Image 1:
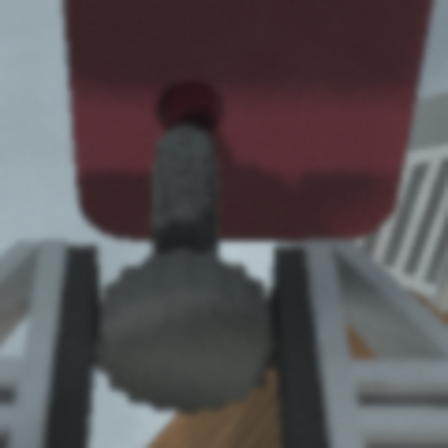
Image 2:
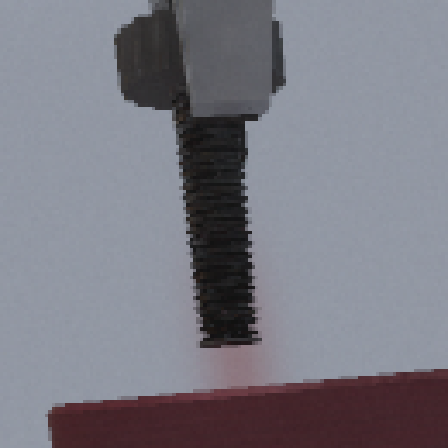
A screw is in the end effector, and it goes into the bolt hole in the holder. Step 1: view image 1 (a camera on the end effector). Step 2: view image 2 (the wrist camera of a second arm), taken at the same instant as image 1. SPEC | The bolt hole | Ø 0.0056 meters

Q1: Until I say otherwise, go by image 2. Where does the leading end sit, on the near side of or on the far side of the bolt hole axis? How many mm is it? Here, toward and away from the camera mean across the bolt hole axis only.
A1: Far side, 0.2 mm

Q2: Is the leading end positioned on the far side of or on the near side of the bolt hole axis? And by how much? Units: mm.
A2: Far side, 0.2 mm

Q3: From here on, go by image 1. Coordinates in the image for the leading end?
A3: (185, 151)

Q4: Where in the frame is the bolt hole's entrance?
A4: (190, 110)

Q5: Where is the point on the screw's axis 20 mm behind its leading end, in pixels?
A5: (185, 335)

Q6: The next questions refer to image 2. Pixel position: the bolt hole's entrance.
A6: (255, 386)

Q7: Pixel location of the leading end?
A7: (230, 345)

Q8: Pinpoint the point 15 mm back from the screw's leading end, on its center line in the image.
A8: (208, 135)

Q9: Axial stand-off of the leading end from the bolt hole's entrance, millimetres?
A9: 3.3 mm

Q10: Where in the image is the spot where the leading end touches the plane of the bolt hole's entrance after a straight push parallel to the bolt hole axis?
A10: (234, 388)

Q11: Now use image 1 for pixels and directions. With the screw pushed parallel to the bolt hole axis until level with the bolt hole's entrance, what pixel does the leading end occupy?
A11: (185, 126)
